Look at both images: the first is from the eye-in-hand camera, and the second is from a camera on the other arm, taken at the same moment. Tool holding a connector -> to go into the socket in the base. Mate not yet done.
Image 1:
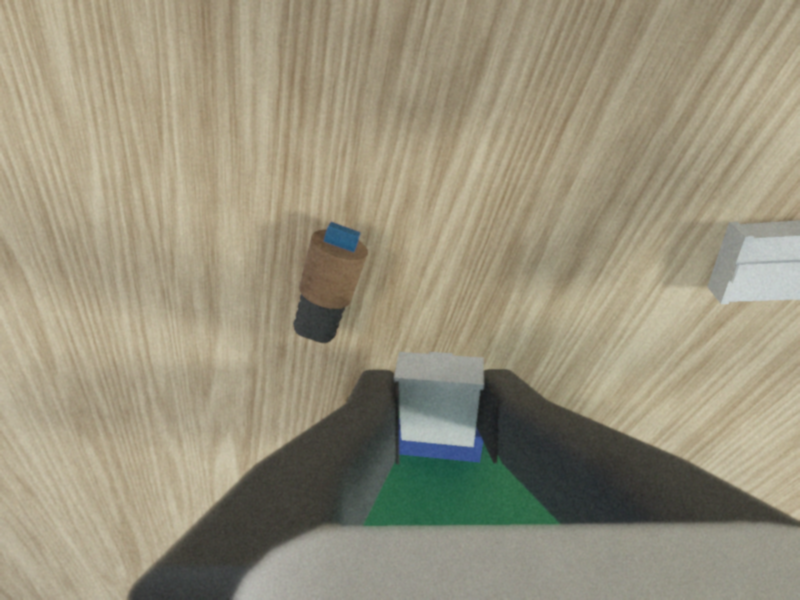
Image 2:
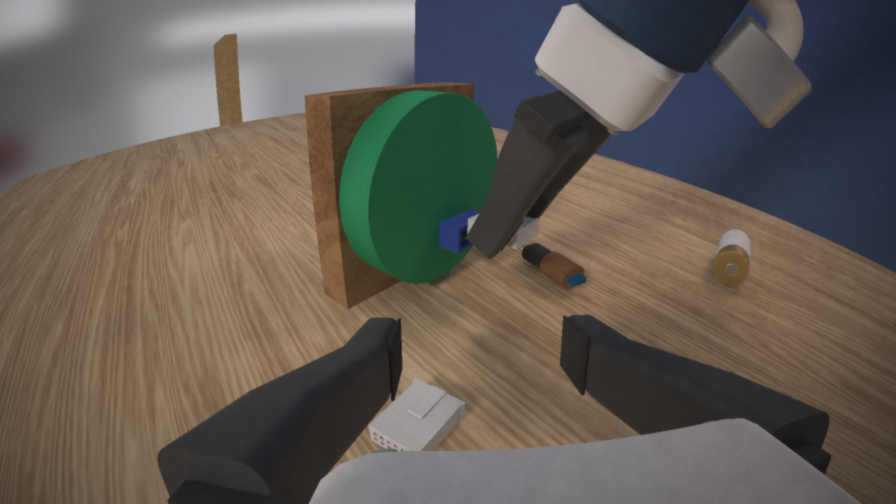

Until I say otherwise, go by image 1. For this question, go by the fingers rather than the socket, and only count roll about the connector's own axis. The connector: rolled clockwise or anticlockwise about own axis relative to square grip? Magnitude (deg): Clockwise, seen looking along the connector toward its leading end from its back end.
Clockwise, 8°
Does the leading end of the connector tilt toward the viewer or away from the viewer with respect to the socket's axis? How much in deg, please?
Away, 3°
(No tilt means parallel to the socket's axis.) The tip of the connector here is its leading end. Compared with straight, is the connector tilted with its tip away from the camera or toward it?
It's tilted with its tip away from the camera.
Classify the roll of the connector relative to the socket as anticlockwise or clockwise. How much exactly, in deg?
Clockwise, 1°
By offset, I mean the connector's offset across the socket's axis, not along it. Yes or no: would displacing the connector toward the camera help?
No
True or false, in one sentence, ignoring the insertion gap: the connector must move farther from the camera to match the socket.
True, it must move farther from the camera.
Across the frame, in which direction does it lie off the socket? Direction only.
left
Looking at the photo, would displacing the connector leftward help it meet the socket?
No
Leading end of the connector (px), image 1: (438, 431)
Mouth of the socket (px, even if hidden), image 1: (441, 416)
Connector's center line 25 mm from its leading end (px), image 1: (439, 377)
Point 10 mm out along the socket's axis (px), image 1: (442, 395)
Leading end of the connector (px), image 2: (479, 221)
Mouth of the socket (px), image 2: (473, 233)
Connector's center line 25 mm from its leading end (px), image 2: (521, 231)
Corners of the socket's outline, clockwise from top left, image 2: (461, 232), (485, 220), (484, 235), (460, 247)
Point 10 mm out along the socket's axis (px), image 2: (489, 239)
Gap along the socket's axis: 2.6 mm
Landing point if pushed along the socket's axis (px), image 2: (475, 219)
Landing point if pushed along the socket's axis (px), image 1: (437, 436)
